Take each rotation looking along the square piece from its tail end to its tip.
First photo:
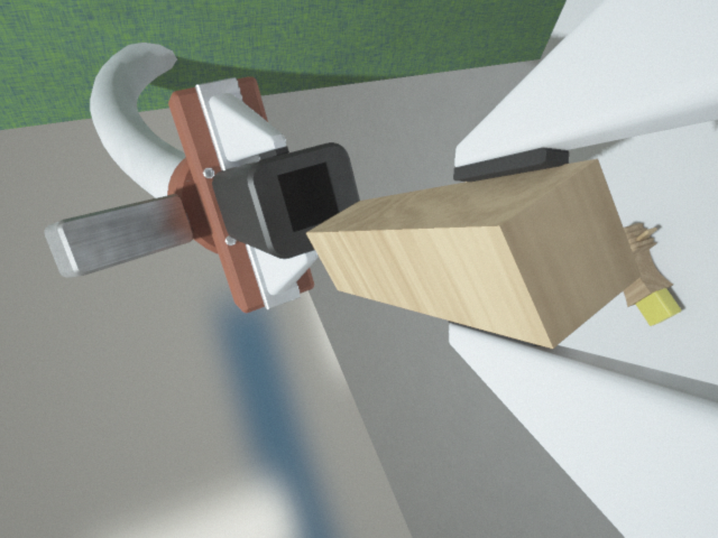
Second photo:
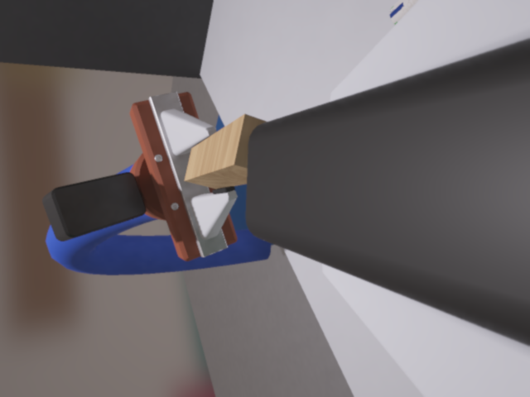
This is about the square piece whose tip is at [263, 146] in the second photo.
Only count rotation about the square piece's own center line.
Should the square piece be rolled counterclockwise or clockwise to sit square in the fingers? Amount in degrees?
Clockwise, 31°

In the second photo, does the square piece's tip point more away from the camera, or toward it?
Toward
